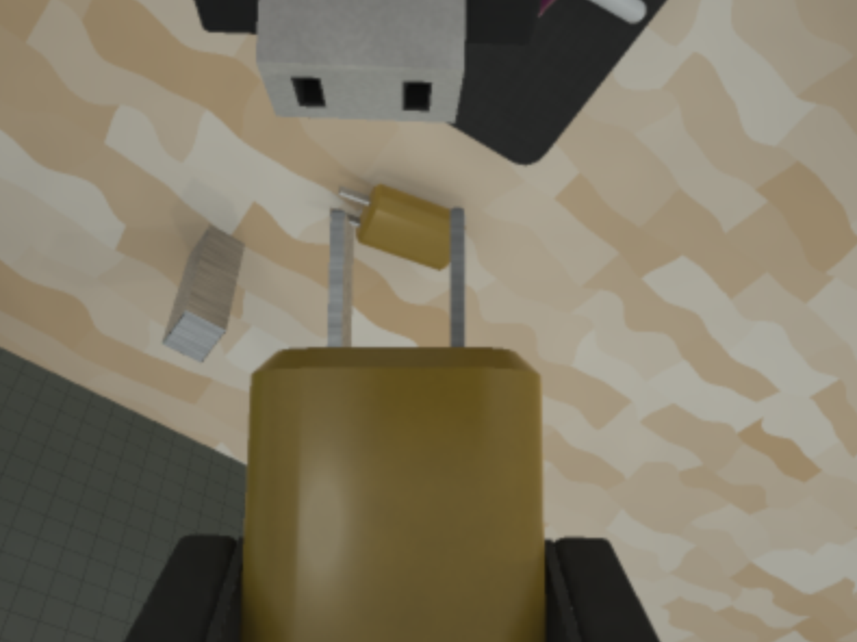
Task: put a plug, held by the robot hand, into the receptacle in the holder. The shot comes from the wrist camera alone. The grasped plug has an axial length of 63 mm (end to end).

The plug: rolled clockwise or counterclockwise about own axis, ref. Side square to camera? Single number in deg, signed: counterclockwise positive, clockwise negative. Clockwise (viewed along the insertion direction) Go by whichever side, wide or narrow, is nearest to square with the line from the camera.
6
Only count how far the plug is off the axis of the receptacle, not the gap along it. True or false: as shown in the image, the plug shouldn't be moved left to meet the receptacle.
False
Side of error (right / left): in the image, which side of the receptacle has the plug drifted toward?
Right
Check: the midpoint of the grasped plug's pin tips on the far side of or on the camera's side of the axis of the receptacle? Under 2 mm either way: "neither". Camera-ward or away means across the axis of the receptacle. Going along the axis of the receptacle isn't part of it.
camera's side
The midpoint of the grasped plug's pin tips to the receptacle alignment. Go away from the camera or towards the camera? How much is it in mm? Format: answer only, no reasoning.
away, 6 mm
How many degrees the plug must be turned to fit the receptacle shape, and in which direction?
6° clockwise
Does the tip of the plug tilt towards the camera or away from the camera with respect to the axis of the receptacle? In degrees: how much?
away, 2 degrees
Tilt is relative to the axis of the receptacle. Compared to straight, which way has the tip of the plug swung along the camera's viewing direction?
Away from the camera
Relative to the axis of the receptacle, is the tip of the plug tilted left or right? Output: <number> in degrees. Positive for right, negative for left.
-1
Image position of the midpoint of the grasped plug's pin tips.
(400, 216)
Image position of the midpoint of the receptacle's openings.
(363, 94)
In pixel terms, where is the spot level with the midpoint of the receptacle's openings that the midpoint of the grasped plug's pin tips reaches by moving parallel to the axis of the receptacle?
(404, 75)
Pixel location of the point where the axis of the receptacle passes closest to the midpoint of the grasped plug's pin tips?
(358, 228)
